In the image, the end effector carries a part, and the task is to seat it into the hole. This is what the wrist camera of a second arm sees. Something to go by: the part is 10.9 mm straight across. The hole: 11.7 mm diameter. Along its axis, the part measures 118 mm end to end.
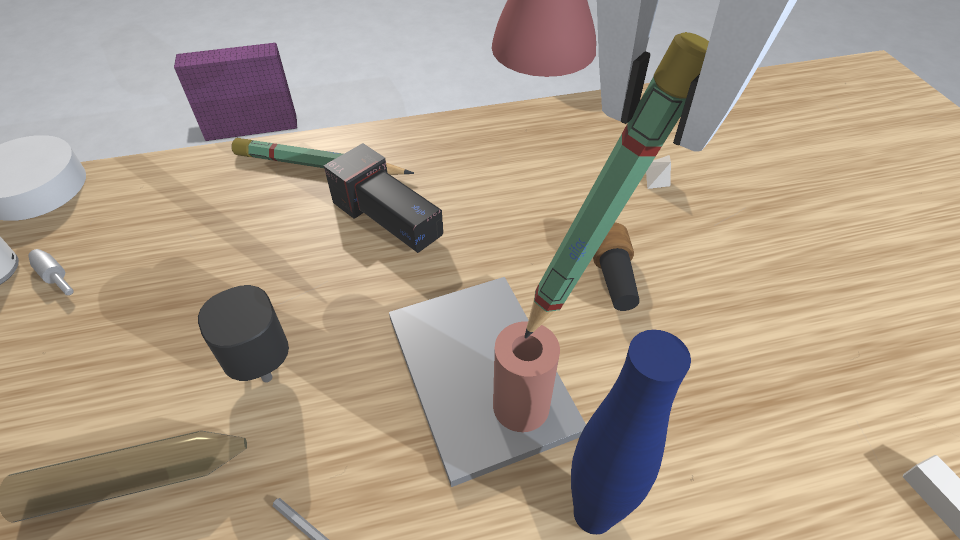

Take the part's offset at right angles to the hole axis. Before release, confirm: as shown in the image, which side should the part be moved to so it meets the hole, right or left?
Right
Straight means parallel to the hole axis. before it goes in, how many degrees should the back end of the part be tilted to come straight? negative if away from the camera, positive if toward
+4°
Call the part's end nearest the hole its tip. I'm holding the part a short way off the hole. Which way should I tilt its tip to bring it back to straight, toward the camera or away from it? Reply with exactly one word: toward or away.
away
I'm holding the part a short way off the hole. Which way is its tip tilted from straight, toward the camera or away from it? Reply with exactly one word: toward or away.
toward
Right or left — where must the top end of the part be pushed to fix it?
It must be pushed to the left.
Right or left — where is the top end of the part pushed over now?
It is pushed over to the right.
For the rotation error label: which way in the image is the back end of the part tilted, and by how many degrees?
Right, 16°
